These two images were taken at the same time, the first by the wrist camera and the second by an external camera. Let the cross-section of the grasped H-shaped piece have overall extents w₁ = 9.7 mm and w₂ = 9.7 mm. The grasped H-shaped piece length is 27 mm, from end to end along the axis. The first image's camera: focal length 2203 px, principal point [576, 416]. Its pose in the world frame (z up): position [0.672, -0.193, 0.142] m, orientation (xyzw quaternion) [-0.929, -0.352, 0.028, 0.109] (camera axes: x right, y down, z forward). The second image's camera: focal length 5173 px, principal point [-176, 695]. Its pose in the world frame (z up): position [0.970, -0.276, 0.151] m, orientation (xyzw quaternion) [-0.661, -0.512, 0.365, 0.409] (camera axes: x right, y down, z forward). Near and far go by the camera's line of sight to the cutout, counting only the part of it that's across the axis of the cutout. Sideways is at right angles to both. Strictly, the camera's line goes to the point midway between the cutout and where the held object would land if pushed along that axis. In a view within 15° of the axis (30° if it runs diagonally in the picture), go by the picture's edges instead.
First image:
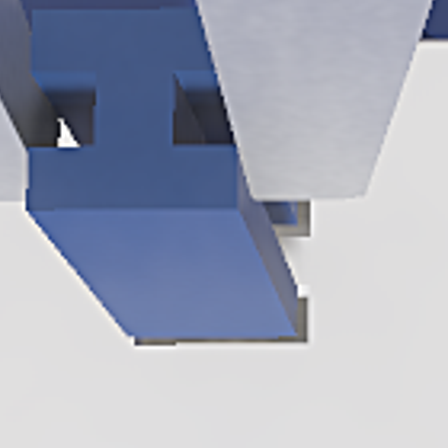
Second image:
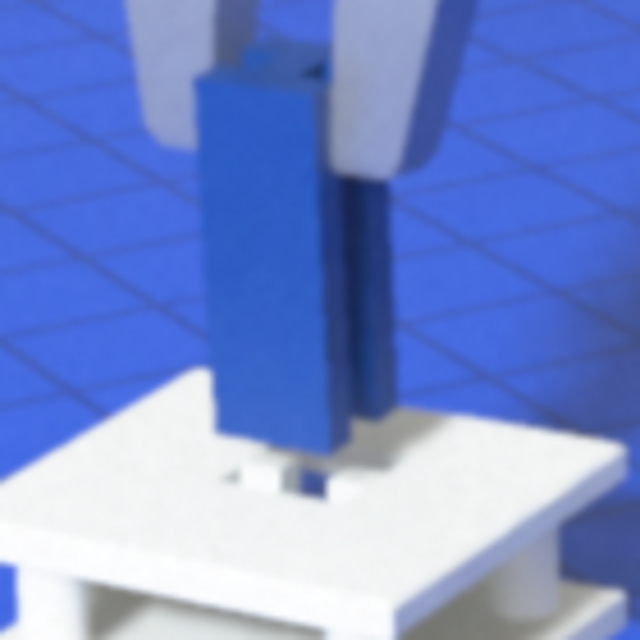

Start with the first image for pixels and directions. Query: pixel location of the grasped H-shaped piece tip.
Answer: [213, 256]
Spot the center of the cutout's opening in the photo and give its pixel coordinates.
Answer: [223, 261]
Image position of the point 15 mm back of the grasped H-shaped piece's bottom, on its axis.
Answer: [174, 182]
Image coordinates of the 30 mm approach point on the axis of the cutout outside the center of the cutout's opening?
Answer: [139, 75]
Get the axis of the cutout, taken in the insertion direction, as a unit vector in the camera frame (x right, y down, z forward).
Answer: [-0.03, 0.22, 0.97]
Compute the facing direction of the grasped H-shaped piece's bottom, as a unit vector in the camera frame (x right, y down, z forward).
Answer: [-0.03, 0.18, 0.98]
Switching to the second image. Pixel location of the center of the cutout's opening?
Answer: [314, 468]
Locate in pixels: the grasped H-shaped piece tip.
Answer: [306, 421]
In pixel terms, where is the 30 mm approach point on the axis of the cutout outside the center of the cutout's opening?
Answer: [303, 69]
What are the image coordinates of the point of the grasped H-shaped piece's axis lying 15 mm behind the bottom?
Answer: [296, 225]
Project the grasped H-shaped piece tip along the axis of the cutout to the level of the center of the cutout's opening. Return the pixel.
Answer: [307, 472]
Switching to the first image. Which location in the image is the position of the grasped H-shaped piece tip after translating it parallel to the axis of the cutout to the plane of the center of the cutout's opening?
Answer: [222, 275]
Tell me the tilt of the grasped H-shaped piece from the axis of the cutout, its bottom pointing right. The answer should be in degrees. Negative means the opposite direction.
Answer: 1.0
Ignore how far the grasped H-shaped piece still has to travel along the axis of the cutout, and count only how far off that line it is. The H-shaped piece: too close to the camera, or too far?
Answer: Too close
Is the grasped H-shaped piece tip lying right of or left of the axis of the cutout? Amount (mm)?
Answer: 0.4 mm left
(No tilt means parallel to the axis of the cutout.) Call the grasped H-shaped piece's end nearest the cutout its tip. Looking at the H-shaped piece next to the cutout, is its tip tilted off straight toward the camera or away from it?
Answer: Its tip is tilted off away from the camera.
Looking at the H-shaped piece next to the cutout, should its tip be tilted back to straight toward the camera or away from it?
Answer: Its tip should be tilted back toward the camera.
